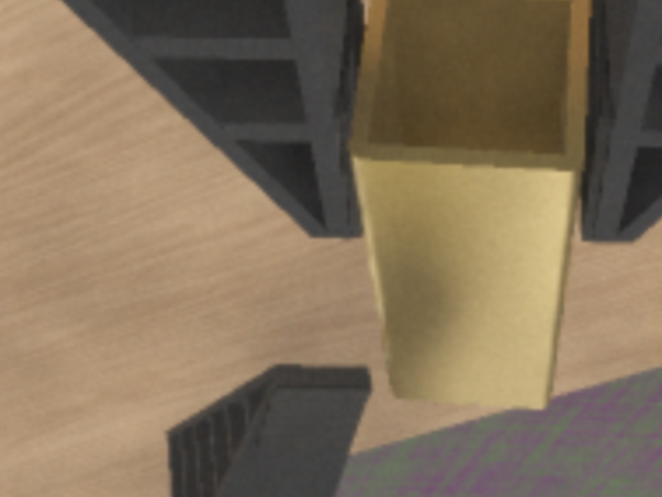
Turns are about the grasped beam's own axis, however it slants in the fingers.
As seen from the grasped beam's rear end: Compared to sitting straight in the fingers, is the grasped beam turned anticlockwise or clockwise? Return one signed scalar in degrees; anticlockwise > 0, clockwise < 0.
-3
